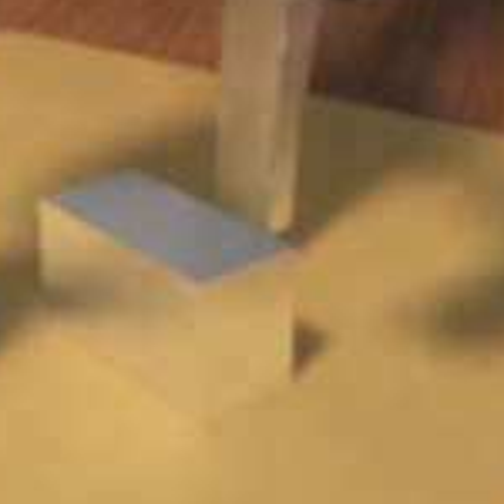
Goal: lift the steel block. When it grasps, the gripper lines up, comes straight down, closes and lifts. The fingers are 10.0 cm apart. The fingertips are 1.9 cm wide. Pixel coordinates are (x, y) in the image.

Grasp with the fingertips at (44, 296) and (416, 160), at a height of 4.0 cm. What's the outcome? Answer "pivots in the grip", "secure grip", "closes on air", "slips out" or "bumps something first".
closes on air
